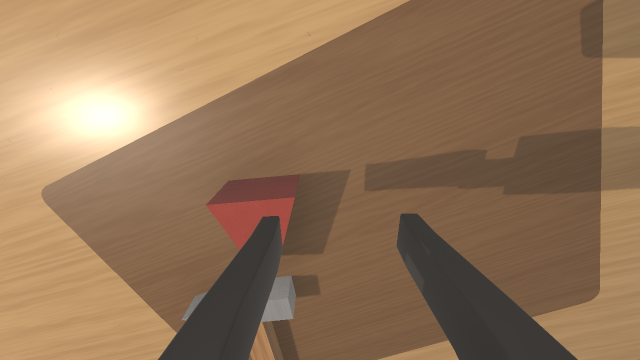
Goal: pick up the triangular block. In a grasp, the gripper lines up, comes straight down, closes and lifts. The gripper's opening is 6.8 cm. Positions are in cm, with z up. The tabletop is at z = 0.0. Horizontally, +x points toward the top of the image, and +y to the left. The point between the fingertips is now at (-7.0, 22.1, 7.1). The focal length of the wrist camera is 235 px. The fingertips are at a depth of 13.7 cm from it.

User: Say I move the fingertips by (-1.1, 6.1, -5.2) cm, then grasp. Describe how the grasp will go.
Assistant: It's held firmly, and lifts cleanly.
